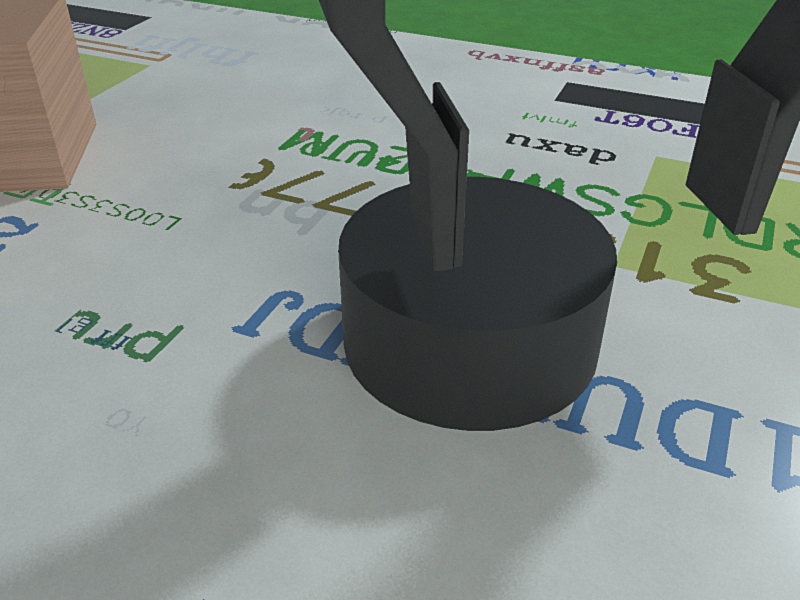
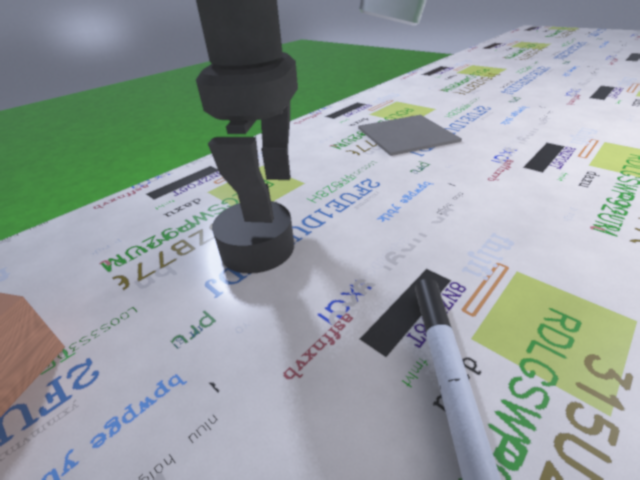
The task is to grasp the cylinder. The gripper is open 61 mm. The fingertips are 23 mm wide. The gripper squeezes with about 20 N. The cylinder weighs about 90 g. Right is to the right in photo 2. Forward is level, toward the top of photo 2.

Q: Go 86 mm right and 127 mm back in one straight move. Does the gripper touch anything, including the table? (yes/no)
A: no
